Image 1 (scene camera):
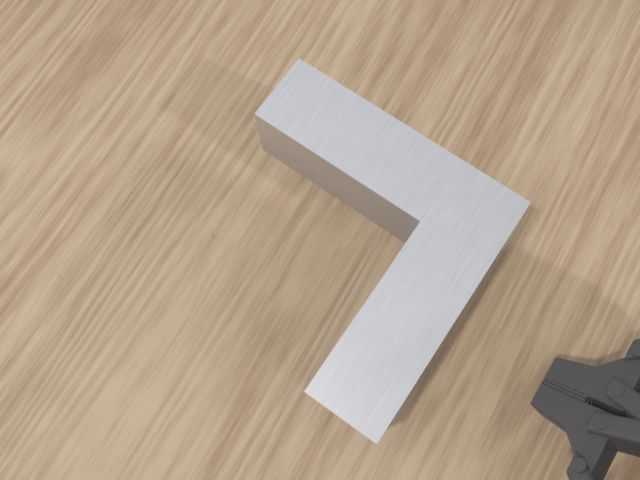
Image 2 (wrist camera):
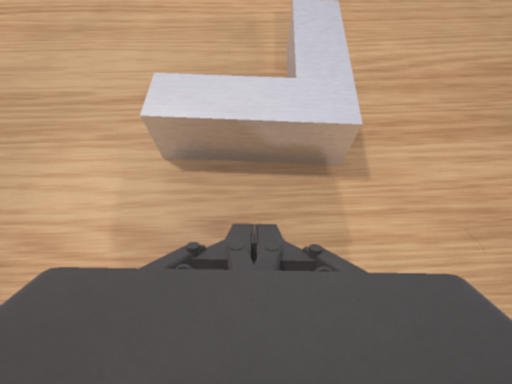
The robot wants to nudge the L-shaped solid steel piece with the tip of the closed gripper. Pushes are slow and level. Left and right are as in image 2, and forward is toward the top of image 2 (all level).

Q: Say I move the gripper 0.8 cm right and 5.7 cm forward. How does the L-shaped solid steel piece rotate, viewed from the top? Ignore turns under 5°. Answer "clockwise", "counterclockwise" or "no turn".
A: no turn
